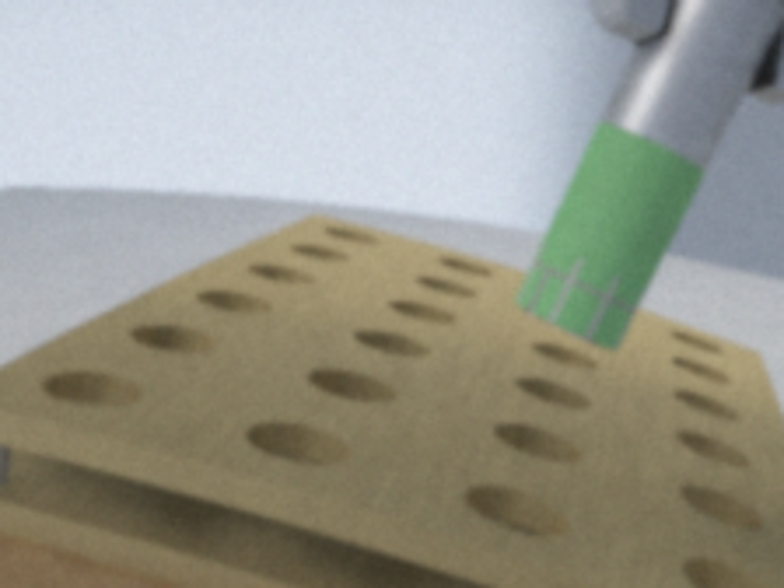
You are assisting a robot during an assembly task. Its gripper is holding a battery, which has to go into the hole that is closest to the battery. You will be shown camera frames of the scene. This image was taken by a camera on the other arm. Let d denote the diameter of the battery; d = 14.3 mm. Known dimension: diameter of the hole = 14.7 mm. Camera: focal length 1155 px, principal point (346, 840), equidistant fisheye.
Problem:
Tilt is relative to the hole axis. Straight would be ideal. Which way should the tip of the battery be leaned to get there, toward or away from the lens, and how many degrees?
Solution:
Away from the lens, 8°
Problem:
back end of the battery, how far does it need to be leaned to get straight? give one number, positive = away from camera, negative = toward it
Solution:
-8°
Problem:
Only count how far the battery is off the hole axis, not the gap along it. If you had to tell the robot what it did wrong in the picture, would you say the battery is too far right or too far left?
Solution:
I'd say it's too far left.
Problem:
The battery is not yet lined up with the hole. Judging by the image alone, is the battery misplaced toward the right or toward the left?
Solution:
Toward the left
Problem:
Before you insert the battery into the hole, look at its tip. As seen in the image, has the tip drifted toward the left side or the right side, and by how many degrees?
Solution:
The left side, 8 degrees
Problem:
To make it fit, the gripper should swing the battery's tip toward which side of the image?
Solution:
Right
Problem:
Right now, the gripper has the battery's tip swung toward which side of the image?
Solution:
Left
